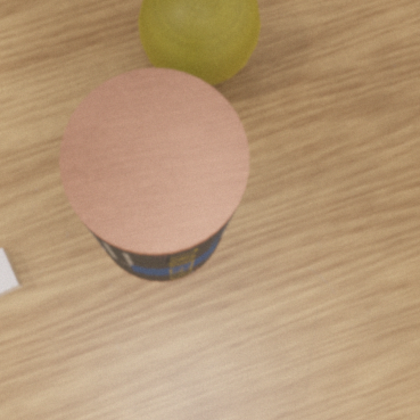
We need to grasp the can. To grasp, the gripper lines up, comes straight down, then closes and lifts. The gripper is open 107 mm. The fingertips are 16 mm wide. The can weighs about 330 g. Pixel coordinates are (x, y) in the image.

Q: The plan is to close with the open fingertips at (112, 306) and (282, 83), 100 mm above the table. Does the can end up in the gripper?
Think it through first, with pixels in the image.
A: Way in: clear.
The fingers overlap it by 22 mm from their tips.
Width at the pads: 63 mm
Once gripped, the pads press on it about 15° from head-on.
Weight: about 330 g
Center of mass: (158, 195), 17 mm horizontally from the middle of where it's gripped
The pads can hold that.
Answer: Yes
